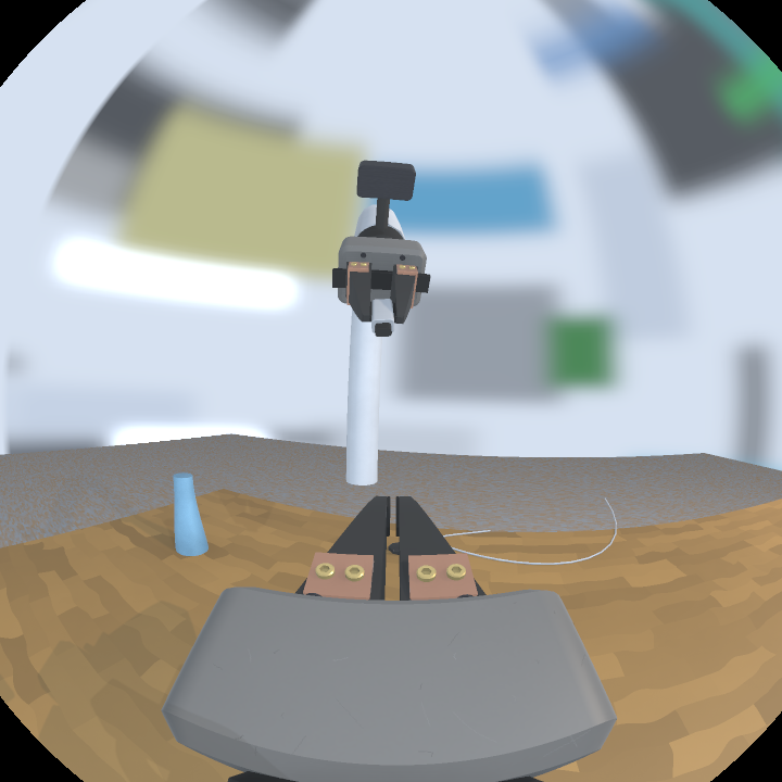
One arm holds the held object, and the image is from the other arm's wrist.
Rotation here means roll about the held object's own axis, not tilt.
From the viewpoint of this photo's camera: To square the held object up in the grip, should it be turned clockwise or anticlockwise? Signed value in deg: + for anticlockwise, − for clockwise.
-7

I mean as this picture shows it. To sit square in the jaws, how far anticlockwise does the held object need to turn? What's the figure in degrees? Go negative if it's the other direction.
-7
